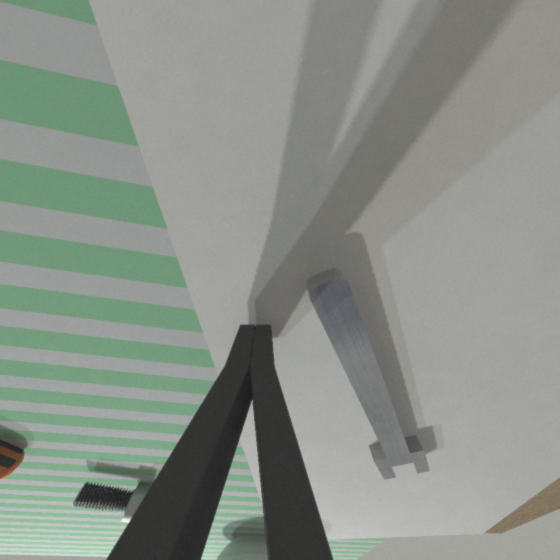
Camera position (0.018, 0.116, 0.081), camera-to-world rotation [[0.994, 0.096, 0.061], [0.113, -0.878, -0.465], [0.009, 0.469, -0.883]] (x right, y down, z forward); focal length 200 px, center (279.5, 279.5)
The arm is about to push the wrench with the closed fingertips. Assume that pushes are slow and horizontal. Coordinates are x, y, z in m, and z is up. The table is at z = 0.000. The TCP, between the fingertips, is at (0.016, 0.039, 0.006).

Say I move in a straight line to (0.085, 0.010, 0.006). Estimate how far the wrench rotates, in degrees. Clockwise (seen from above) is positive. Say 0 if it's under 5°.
12
